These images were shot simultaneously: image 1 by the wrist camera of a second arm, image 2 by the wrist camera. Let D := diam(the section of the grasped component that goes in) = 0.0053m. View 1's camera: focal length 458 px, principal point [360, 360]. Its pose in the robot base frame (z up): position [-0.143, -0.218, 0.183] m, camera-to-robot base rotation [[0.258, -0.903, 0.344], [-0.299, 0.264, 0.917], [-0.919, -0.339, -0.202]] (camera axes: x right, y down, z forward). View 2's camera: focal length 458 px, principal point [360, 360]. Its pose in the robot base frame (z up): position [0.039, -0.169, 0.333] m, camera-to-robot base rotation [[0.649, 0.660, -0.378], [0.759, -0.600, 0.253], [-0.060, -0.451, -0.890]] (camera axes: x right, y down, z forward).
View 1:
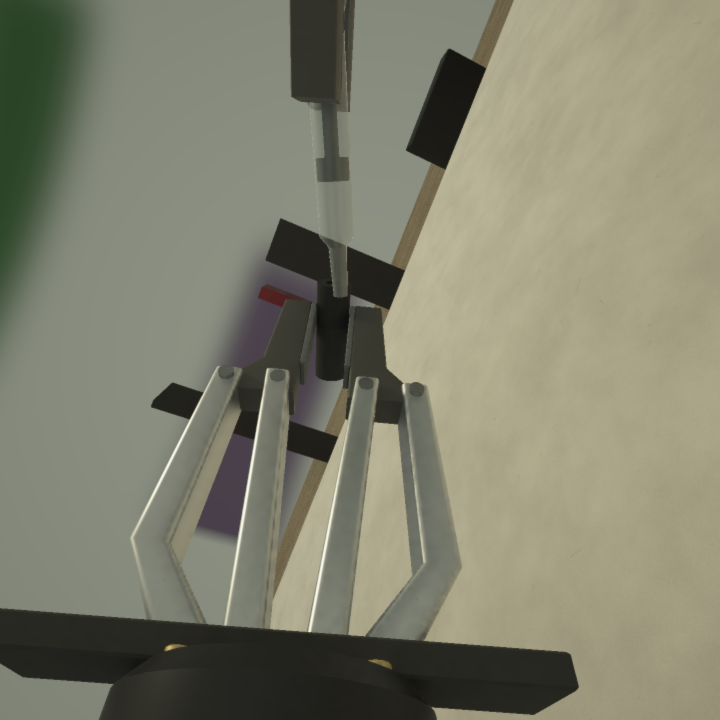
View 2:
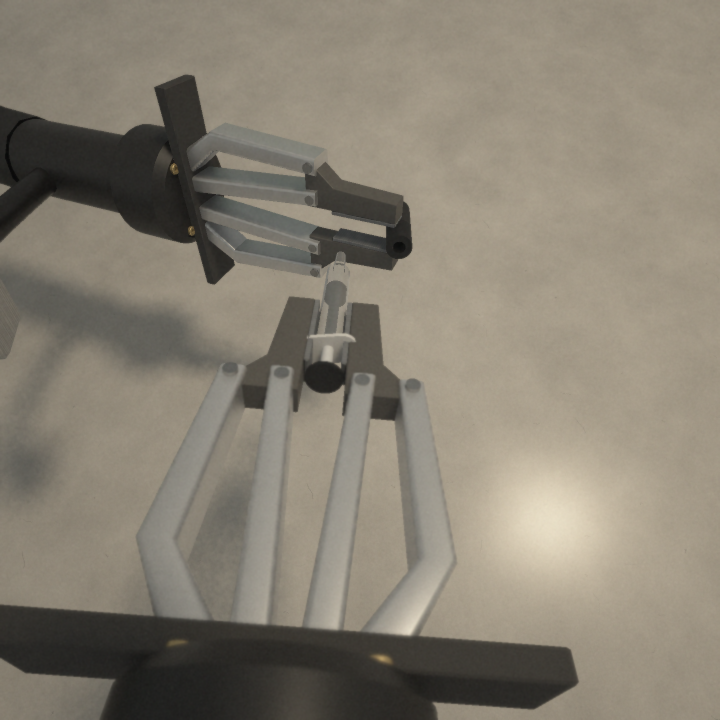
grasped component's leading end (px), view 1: [340, 295]
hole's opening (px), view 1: [334, 282]
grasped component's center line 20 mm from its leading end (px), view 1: [336, 228]
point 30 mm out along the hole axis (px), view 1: [337, 194]
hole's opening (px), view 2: [399, 247]
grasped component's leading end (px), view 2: [340, 255]
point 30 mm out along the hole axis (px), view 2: [400, 284]
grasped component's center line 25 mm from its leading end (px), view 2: [337, 281]
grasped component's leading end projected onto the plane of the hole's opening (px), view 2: [341, 252]
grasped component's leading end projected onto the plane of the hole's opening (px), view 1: [340, 304]
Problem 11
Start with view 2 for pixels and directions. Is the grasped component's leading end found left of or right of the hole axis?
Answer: left
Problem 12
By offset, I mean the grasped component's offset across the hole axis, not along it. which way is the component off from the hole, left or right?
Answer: left
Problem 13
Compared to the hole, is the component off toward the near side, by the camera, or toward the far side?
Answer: Toward the far side, 4 mm.
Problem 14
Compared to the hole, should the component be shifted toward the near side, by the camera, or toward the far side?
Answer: Toward the near side, 4 mm.
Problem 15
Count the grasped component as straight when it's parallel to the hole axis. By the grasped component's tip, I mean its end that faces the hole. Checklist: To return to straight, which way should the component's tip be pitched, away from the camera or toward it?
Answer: The tip should be pitched 6° toward the camera.
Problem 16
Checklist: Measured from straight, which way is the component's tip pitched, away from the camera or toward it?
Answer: The tip is pitched 6° away from the camera.
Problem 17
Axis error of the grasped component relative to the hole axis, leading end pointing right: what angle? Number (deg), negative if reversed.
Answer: -1
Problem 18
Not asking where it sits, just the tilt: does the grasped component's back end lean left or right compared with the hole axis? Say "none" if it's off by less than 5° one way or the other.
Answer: none
